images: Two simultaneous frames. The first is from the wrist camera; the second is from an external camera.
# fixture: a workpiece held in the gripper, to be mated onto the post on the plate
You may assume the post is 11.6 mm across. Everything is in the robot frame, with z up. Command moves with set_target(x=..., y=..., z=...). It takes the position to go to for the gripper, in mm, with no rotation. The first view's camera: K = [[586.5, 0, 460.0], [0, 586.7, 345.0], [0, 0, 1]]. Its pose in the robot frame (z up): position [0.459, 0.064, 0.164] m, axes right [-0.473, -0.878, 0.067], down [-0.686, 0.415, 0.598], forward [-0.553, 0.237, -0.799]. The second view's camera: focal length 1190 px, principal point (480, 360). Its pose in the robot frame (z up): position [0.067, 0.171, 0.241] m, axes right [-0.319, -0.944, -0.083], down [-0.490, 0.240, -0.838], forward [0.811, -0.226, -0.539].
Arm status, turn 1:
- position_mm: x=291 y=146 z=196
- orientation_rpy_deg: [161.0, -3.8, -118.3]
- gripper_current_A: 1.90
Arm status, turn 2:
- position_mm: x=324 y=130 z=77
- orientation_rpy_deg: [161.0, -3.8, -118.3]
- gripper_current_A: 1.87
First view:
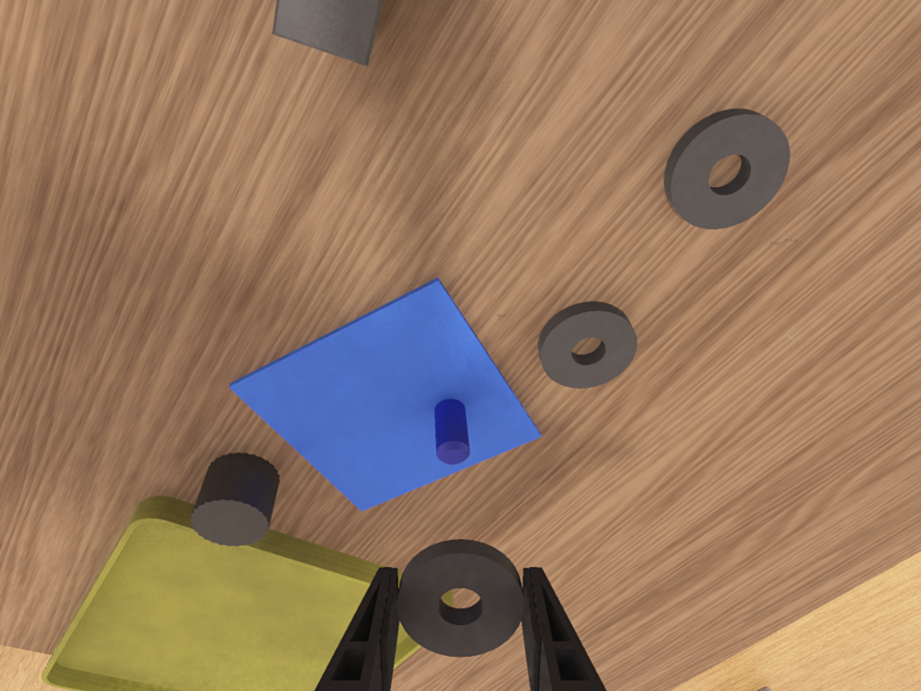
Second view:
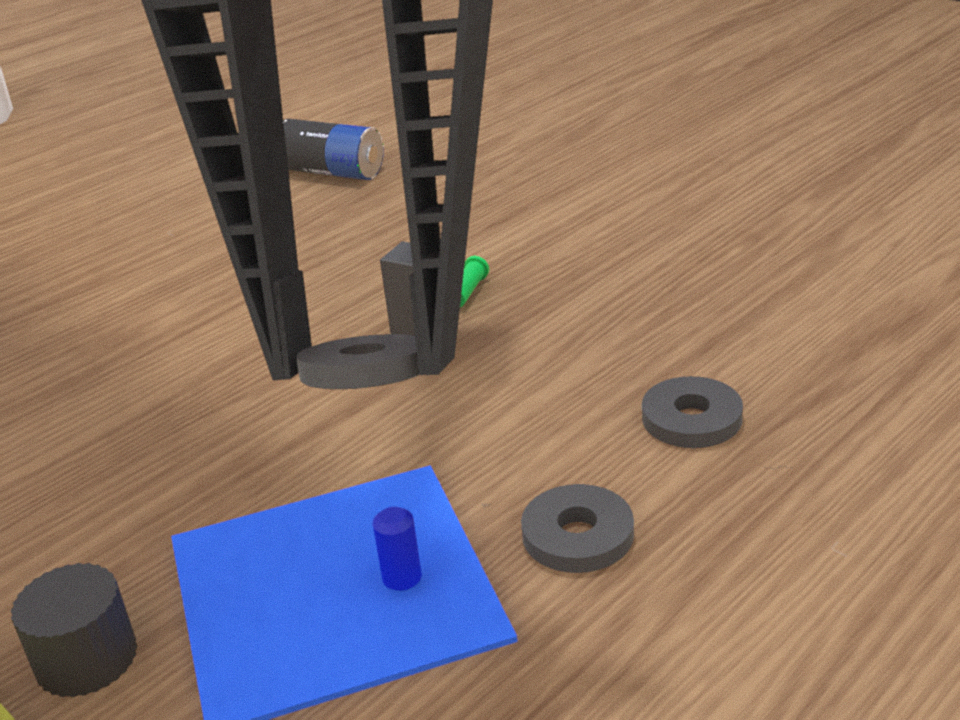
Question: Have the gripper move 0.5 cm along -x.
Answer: set_target(x=319, y=130, z=77)
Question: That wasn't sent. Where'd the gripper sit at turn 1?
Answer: x=291 y=146 z=196
